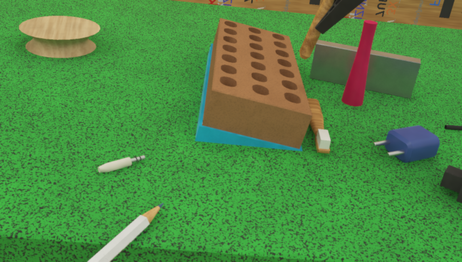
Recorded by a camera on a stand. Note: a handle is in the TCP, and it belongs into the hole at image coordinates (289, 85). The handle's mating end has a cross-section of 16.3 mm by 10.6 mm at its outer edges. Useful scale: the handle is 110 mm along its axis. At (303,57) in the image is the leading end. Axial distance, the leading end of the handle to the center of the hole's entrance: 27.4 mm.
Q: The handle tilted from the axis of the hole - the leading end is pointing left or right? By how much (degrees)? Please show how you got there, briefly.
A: Leading end at (303,57)
50 mm back along its center line: (324,10)
If it were straight, that would be at (320,8)
The difference has a component of 4.6 px right
At about 1.06 px/mm, that's 4.6 / 1.06 = 4.3 mm
Its rear end leans asin(4.3 / 50) = 5° that way, so its leading end points left
Answer: 5 deg left
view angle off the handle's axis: 74 deg
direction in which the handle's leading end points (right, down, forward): [-0.34, 0.83, 0.44]
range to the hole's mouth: 50.7 cm
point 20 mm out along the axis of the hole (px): (295,66)
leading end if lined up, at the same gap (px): (298,59)
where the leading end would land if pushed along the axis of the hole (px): (294,82)
